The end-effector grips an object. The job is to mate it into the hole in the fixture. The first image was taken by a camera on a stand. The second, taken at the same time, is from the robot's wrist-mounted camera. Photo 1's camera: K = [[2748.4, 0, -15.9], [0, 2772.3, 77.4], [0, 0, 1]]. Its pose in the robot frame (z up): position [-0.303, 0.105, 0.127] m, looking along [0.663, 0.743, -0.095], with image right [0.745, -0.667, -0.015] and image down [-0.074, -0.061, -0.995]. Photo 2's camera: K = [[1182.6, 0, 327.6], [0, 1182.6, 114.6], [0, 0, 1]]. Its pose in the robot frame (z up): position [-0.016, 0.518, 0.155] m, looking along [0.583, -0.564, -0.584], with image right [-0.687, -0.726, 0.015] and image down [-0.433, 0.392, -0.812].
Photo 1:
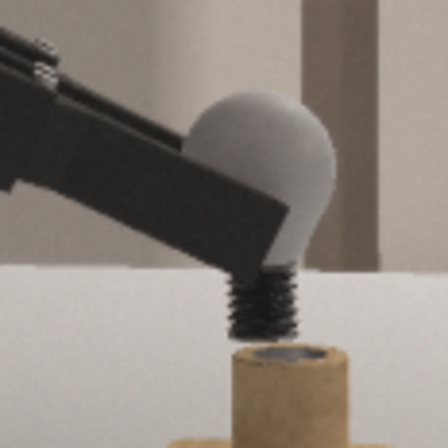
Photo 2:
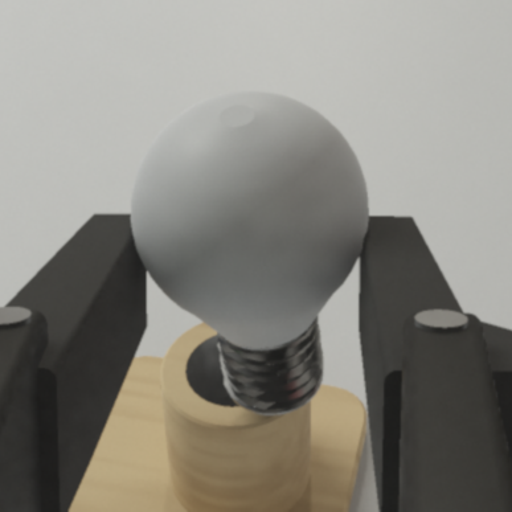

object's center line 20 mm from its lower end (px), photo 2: [260, 274]
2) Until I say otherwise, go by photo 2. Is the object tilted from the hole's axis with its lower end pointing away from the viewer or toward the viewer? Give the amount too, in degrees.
1 degree away
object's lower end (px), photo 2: [275, 377]
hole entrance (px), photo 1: [290, 353]
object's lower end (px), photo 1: [263, 338]
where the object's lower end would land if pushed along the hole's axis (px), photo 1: [263, 360]
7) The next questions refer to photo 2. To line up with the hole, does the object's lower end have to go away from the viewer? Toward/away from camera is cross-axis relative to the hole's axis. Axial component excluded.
yes
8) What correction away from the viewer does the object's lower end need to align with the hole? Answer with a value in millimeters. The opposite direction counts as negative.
+6
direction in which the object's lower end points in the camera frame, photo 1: [0.04, 1.00, 0.01]
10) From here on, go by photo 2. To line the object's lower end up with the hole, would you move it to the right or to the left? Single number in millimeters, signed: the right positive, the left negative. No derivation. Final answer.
-5
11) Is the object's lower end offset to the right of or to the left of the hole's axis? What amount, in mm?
5 mm right
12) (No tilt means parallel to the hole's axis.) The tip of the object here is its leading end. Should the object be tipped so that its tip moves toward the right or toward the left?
Its tip should move toward the left.
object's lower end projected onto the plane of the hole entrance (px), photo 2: [275, 397]
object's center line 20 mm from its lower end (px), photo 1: [259, 229]
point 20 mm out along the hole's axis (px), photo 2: [231, 265]
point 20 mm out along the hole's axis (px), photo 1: [289, 247]
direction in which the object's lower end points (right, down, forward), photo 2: [0.07, 0.79, 0.60]
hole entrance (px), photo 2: [235, 367]
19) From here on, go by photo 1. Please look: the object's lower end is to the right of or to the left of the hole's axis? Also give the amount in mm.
5 mm left
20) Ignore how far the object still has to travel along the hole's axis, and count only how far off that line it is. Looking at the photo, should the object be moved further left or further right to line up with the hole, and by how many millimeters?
Further right, 5 mm
